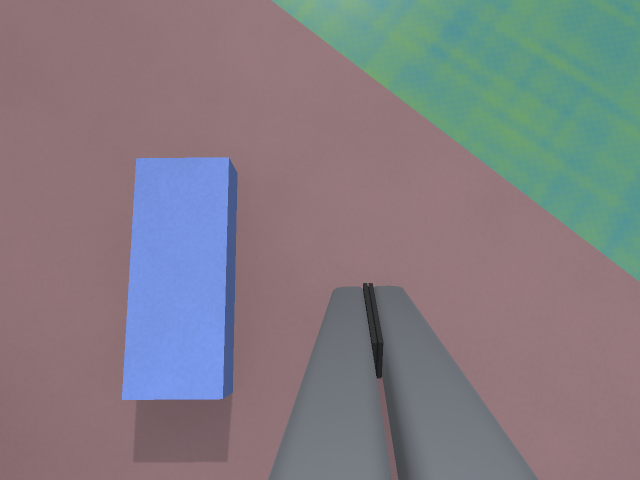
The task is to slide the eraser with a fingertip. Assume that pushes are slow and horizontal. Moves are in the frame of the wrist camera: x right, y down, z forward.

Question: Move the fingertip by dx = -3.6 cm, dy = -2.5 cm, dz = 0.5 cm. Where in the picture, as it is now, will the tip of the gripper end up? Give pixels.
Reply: [212, 193]

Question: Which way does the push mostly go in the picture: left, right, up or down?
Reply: left

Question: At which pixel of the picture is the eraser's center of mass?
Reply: [184, 276]

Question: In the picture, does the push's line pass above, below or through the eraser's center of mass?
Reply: Above it

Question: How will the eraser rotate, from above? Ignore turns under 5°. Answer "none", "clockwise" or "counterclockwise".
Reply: counterclockwise

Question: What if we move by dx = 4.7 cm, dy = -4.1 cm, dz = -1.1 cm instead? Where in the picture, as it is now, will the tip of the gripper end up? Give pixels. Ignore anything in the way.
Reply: [596, 110]

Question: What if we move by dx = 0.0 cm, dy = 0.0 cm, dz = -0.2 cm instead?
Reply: [368, 300]

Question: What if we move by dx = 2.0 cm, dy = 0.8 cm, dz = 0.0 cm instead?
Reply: [452, 334]
